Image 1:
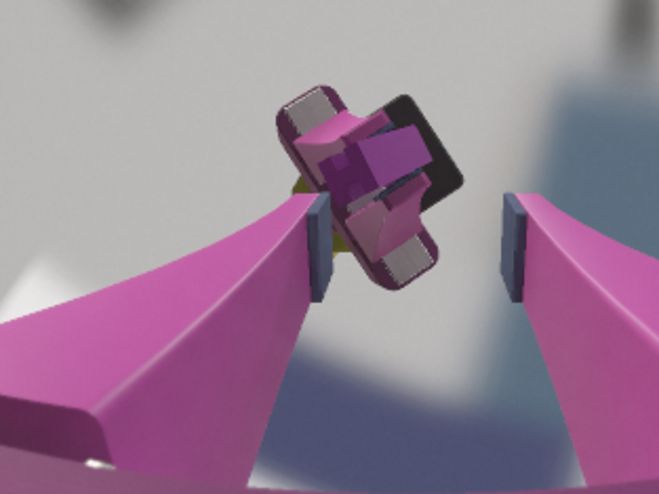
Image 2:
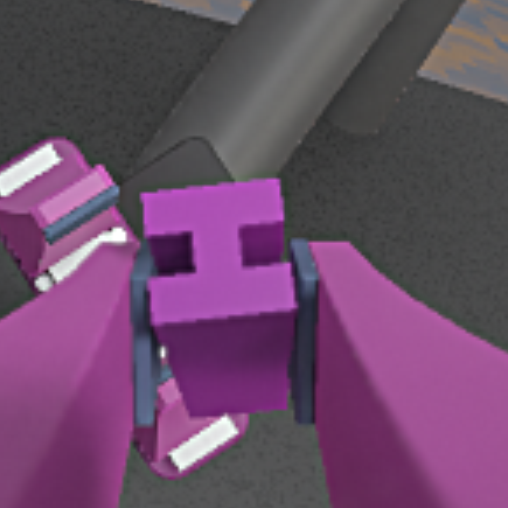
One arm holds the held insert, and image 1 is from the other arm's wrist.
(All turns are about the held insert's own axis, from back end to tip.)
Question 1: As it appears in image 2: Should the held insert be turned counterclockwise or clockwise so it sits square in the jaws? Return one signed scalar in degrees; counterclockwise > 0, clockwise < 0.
-6
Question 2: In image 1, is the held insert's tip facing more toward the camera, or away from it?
Toward
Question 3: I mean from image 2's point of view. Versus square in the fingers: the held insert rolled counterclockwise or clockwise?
Counterclockwise
